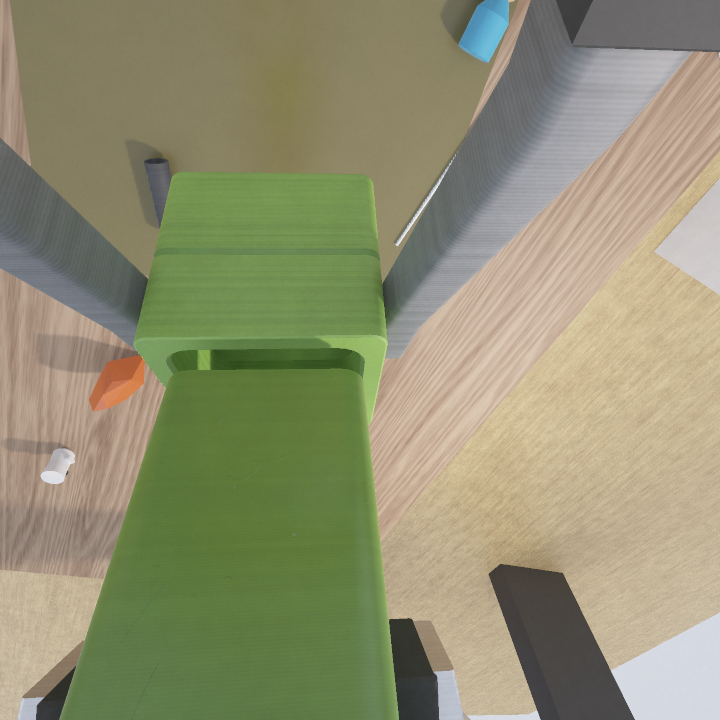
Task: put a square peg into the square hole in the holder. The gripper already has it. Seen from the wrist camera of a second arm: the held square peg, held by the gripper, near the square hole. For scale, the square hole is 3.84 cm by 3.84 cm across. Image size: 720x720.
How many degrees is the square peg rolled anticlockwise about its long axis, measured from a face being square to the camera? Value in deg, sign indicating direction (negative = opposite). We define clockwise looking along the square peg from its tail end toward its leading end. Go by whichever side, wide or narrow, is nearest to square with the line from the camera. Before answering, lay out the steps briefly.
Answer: Across its leading end, its midline runs from (184, 432) to (360, 428)
Square to the camera, that would run from (182, 425) to (359, 434)
So it's rolled about 7° anticlockwise
=> 7
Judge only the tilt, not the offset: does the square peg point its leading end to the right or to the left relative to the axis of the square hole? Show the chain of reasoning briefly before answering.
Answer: Leading end at (273, 430)
30 mm back along its center line: (261, 574)
If it were straight, that would be at (266, 585)
The difference has a component of 4.8 px to the left
At about 5.81 px/mm, that's 4.8 / 5.81 = 0.8 mm
Its tail end leans asin(0.8 / 30) = 2° that way, so its leading end points to the right
=> Right
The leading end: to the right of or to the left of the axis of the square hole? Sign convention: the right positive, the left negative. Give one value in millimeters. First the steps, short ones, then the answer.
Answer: Leading end at (273, 430), square hole at (275, 392)
Gap along the axis ≈ 10.2 mm
Pushed straight in, it lands at (275, 387)
Its miss has a component of 0.2 px to the right
Scale that way ≈ 4.43 px/mm
Offset = 0.2 / 4.43 = 0.0 mm
=> 0.0
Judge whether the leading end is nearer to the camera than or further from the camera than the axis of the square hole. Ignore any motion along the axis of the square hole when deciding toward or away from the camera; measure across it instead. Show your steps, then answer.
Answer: Leading end at (273, 430), square hole at (275, 392)
Gap along the axis ≈ 10.2 mm
Pushed straight in, it lands at (275, 387)
Its miss has a component of 5.1 px nearer to the camera
Scale that way ≈ 1.86 px/mm
Offset = 5.1 / 1.86 = 2.7 mm
=> Nearer
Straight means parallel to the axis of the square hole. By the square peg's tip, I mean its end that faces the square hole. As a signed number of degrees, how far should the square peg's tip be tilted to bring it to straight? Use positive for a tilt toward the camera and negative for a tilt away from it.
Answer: +16°
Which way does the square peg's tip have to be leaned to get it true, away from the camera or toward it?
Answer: Toward
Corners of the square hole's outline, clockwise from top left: (162, 352), (362, 349), (354, 420), (210, 424)
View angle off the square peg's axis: 53°
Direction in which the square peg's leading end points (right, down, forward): [-0.07, -0.70, 0.71]
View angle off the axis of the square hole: 65°
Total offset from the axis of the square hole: 2.8 mm
